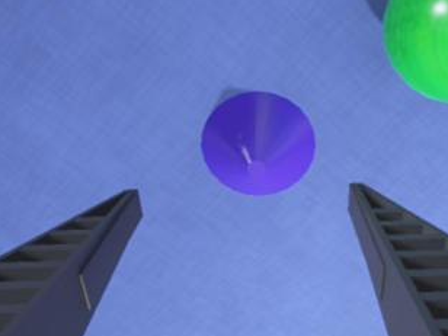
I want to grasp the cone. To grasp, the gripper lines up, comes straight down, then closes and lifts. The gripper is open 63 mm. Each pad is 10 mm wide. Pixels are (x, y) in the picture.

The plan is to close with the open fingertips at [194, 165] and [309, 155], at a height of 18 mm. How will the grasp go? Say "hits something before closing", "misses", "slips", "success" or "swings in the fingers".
slips
